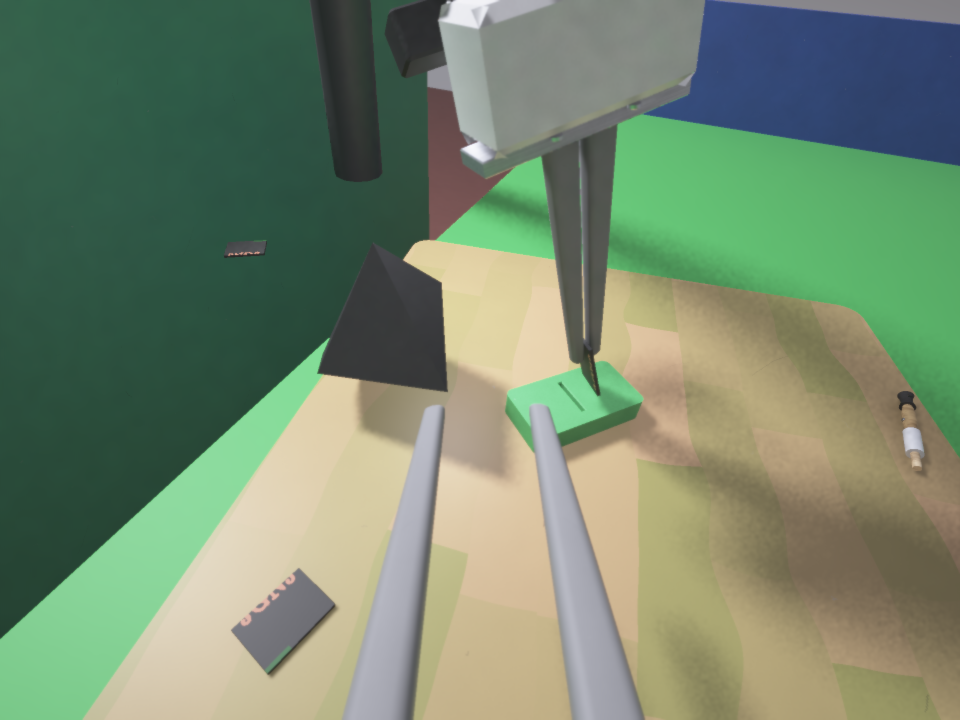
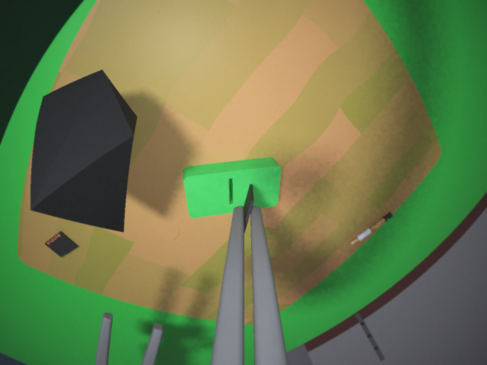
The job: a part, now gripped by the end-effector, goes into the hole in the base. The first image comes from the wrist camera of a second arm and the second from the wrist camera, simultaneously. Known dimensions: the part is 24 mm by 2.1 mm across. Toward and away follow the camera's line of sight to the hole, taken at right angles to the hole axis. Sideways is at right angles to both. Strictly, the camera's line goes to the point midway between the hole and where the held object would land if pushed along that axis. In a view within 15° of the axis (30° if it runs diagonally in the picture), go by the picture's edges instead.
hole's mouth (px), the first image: (571, 396)
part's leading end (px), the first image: (591, 384)
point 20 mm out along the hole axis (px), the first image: (578, 371)
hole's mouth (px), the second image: (231, 192)
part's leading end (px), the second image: (247, 198)
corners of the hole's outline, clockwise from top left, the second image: (229, 179), (232, 179), (233, 204), (230, 205)
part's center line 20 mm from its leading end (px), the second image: (247, 209)
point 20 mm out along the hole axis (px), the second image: (237, 208)
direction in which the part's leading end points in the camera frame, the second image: [0.01, -0.32, 0.95]
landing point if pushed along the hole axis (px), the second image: (244, 192)
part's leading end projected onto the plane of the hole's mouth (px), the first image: (588, 393)

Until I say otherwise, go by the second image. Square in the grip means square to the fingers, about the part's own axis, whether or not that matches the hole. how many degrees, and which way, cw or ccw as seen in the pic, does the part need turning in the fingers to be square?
15° ccw

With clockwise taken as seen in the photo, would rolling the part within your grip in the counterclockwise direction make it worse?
No

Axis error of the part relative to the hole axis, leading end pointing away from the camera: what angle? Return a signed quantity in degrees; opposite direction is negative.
+19

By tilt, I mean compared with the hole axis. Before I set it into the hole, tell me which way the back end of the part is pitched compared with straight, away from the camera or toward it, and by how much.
Toward the camera by 19°

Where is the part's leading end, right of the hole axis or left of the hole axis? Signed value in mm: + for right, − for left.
+9.5

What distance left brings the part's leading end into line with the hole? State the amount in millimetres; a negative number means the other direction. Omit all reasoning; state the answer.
+9.5

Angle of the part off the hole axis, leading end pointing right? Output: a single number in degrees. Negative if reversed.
+9

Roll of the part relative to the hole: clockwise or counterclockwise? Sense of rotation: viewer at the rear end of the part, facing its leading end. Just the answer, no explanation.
clockwise

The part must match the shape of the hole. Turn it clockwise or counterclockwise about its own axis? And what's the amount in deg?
15 degrees counterclockwise

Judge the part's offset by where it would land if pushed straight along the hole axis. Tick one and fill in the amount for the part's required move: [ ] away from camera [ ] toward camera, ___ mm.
Toward camera, 5.1 mm

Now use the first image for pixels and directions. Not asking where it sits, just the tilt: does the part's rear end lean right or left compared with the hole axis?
left

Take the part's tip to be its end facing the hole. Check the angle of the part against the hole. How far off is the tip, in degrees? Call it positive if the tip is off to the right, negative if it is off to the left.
+21°
